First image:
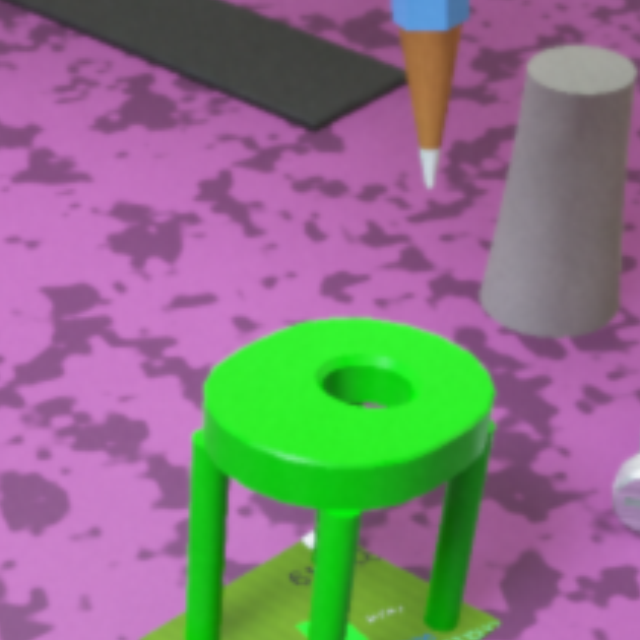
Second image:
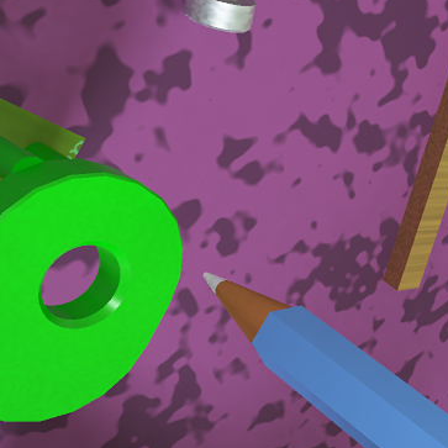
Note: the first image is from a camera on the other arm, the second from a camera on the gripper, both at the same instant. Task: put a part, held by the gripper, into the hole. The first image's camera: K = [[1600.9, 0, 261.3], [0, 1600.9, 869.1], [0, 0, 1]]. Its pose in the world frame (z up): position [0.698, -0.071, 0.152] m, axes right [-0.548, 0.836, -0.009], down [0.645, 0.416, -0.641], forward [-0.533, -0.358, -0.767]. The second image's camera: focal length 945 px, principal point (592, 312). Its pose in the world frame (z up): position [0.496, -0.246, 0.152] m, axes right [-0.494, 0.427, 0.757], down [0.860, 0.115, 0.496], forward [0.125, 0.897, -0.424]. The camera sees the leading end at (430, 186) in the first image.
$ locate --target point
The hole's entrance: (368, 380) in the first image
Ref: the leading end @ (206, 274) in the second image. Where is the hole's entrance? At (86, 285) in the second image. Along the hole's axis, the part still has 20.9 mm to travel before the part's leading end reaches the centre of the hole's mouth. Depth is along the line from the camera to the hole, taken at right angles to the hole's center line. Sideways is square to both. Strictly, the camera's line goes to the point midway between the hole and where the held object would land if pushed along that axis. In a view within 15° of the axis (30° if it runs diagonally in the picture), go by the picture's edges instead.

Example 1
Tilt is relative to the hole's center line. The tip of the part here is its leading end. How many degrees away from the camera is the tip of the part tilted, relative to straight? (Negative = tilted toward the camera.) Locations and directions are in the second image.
6°
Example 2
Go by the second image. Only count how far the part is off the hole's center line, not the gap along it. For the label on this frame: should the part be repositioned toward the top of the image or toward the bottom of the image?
Bottom
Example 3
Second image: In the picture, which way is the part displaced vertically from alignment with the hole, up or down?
Up
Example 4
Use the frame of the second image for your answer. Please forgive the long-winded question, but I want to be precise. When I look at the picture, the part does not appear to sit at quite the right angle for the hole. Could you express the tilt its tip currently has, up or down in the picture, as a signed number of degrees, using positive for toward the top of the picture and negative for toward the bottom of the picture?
+5°
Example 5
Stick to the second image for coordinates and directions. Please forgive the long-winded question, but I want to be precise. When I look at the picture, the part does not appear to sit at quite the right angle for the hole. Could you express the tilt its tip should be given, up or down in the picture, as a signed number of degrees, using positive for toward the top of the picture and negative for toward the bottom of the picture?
-5°
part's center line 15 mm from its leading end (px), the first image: (430, 51)
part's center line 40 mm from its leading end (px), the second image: (394, 422)
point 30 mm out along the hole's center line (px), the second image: (222, 375)
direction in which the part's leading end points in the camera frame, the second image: [-0.73, -0.43, 0.53]
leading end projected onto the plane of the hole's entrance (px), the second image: (111, 218)
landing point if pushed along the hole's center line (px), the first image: (407, 349)
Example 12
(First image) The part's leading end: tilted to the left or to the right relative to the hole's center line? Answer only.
right
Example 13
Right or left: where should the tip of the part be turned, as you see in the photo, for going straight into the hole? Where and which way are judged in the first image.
left
